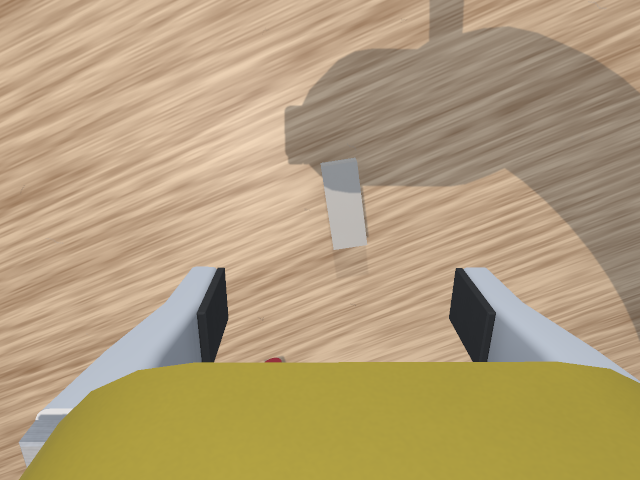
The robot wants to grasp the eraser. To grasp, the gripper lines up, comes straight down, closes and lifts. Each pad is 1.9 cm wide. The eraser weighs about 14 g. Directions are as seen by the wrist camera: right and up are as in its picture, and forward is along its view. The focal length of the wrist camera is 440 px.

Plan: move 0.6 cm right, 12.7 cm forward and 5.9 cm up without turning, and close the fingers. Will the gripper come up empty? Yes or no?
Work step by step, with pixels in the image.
Open fingertips: (280, 173) and (400, 174)
Their height above the table: 2.2 cm
Way in: clear.
Between the pads: nothing. They close 0.9 cm short of it.
Answer: Yes

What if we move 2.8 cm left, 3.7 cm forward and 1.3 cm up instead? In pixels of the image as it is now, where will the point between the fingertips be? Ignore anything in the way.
(268, 251)

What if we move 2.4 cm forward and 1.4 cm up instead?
(337, 249)
